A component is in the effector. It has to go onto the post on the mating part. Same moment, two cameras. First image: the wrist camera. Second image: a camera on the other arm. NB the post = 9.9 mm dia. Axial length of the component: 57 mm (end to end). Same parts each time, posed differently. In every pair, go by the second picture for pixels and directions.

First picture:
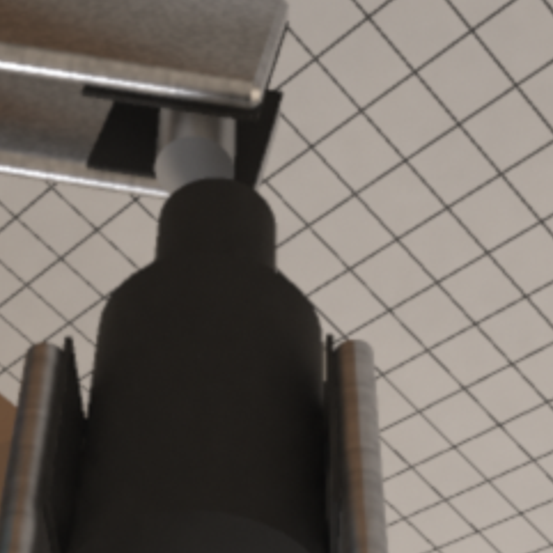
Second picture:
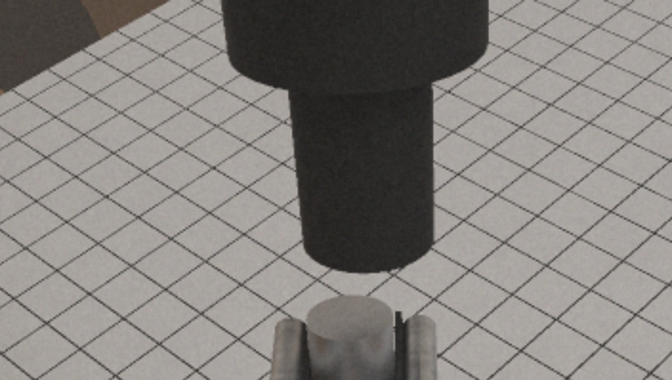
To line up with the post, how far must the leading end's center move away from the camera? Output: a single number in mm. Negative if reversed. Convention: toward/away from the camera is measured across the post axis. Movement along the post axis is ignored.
-2.9
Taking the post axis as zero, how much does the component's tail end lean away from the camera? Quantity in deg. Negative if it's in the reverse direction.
-1

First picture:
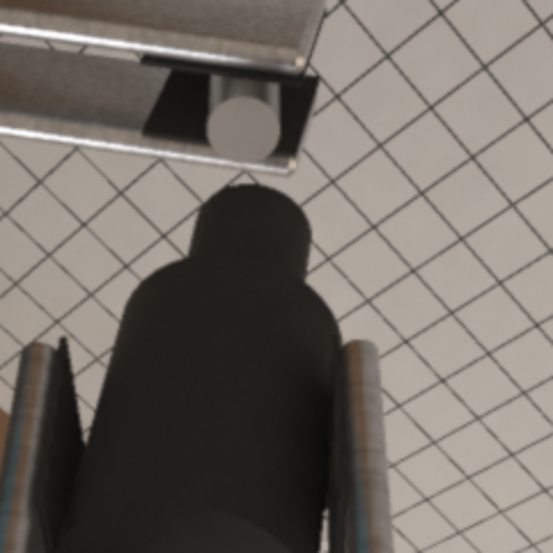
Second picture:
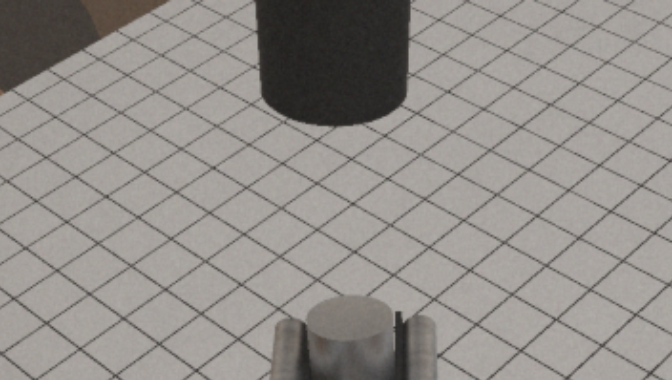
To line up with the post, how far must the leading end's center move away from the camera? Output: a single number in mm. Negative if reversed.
-1.6
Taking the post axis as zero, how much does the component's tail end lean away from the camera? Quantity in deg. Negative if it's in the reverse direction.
-6

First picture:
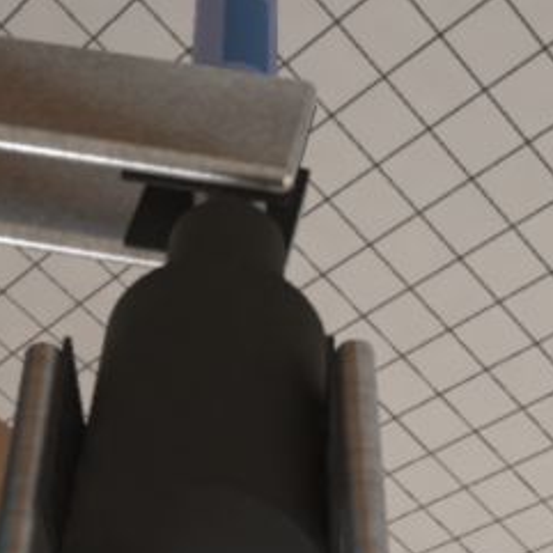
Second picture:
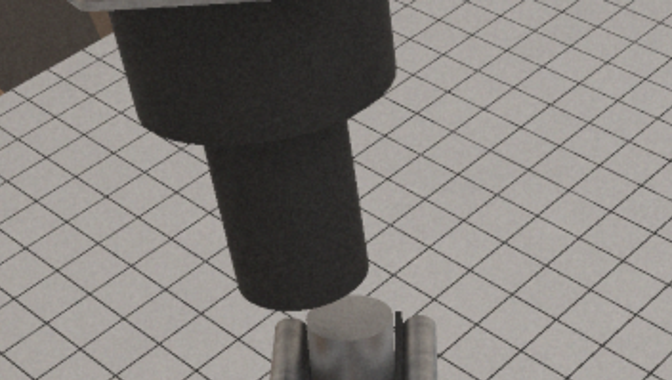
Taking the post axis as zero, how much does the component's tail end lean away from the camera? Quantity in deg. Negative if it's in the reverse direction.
-2

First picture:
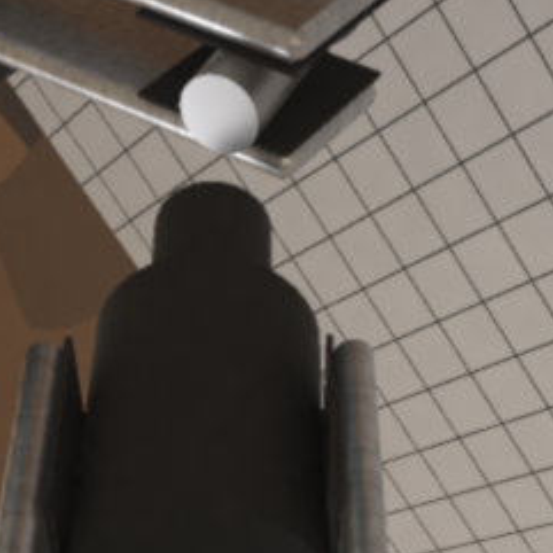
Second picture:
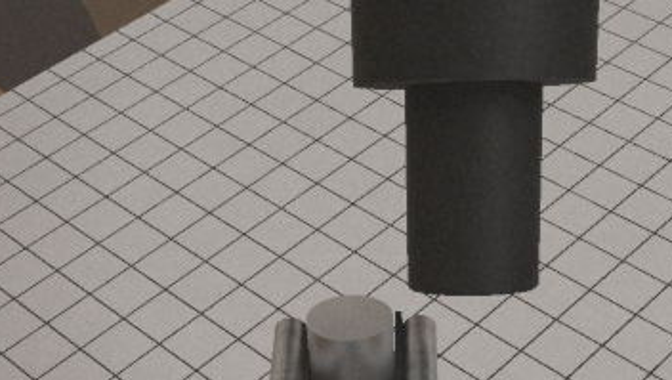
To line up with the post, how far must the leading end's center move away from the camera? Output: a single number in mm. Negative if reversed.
-0.7
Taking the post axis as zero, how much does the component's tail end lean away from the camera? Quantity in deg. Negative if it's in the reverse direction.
22

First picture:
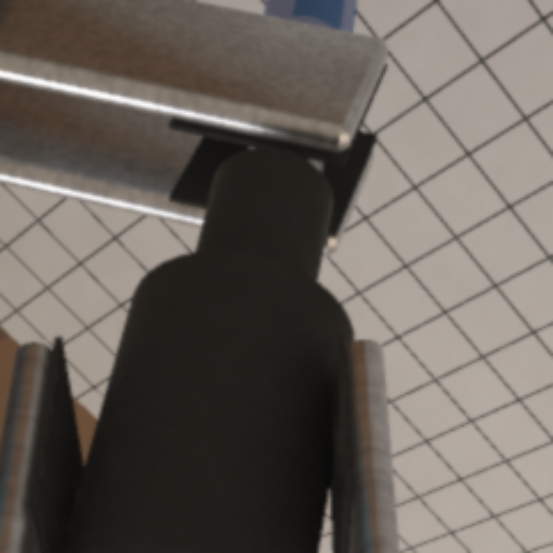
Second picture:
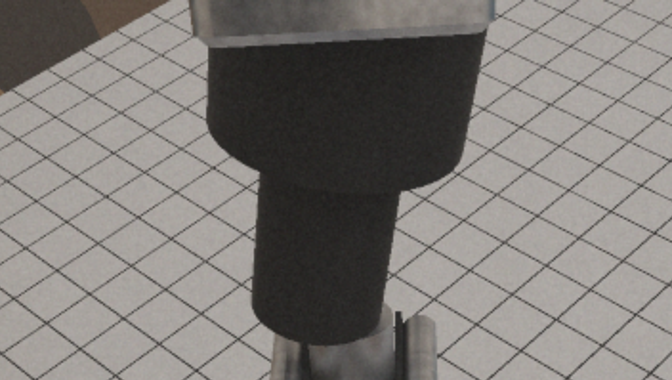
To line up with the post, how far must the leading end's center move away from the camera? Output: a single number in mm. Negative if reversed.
0.1
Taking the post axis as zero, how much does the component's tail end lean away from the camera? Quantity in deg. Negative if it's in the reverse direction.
-4

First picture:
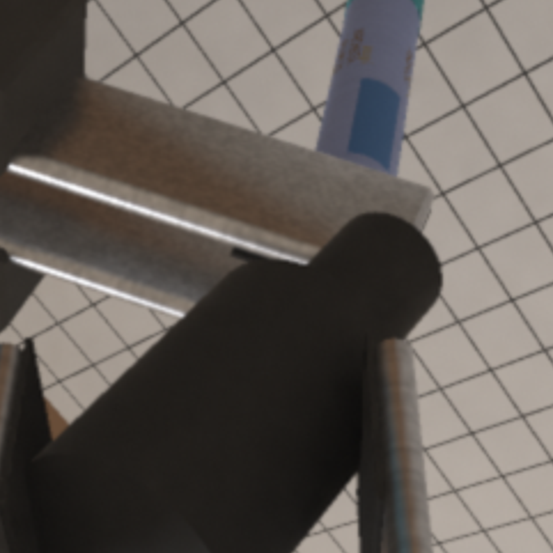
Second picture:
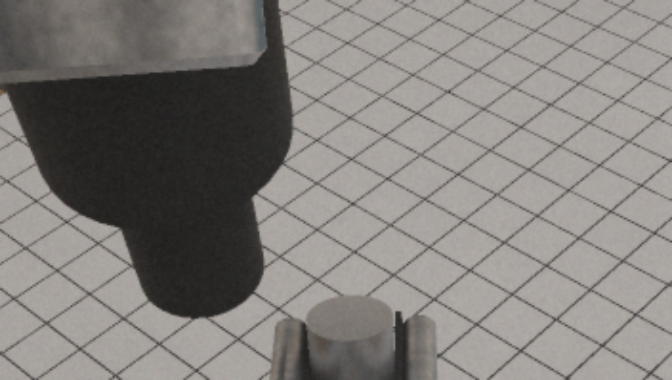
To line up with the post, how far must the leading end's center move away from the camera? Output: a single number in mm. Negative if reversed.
-8.2
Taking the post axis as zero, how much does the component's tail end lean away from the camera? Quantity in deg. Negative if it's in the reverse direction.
-22
